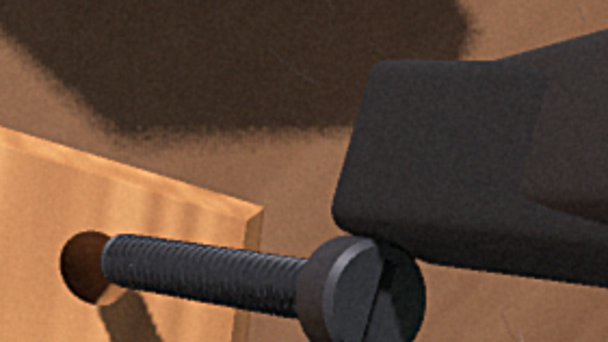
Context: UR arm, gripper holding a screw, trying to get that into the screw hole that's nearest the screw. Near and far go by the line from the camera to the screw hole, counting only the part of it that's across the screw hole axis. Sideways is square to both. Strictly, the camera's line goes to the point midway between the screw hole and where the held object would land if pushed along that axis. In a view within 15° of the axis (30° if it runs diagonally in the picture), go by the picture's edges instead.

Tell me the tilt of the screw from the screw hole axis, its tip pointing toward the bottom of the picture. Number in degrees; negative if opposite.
-20

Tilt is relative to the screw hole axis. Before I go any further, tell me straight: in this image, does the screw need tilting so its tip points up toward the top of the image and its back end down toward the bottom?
No

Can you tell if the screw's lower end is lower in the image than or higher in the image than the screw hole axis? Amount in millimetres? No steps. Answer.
lower, 0.3 mm

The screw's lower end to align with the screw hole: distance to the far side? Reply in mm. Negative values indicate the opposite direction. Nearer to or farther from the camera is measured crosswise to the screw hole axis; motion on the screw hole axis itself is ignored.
-0.4

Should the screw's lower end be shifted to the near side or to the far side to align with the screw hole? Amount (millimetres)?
near side, 0.4 mm

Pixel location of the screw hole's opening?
(95, 267)

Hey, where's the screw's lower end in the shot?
(122, 259)

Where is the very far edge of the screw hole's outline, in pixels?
(125, 252)

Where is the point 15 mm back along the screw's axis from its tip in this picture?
(302, 289)

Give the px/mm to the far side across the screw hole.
16.2

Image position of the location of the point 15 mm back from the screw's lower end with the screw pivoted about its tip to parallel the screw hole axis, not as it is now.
(261, 187)

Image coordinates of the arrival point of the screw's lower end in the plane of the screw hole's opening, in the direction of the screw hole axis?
(103, 269)
